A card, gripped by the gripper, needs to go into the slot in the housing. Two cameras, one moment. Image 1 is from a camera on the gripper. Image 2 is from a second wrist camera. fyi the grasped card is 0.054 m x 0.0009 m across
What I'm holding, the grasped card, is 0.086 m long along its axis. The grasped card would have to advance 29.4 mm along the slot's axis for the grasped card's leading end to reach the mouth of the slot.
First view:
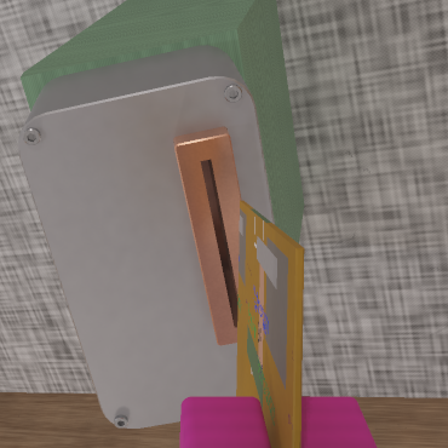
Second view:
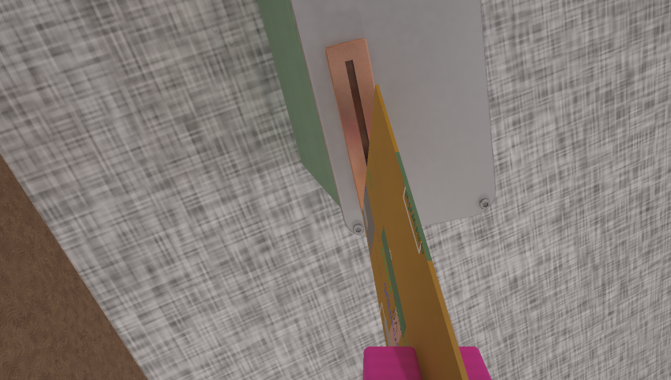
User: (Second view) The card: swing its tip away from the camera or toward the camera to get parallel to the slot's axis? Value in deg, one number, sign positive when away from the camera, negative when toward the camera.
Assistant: +24

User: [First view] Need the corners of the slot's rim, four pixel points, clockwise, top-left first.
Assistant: (200, 161), (211, 159), (243, 326), (234, 327)

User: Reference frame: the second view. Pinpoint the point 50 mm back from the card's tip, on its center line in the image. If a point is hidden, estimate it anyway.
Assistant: (400, 298)

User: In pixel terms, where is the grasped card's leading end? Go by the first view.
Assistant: (239, 312)

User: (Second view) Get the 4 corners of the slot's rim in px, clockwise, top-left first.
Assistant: (344, 61), (352, 59), (380, 198), (373, 199)

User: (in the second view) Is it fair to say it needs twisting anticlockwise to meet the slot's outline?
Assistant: Yes

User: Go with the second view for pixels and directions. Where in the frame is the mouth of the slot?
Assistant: (363, 134)

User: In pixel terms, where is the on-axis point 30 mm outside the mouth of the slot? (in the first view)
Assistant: (239, 313)

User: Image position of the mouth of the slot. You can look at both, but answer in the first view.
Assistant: (223, 248)

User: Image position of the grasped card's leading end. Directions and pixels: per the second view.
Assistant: (369, 158)

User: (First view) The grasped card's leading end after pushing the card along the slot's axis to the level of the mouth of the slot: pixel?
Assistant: (224, 248)

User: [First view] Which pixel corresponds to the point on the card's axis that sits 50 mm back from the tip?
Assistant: (260, 385)

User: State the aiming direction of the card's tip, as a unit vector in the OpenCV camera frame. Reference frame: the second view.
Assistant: [-0.09, -0.72, 0.69]

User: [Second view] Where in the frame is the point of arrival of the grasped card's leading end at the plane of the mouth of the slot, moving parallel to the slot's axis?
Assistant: (363, 134)

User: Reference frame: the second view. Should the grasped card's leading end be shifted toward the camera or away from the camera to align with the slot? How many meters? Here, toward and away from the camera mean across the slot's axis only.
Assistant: Away, 0.0001 m
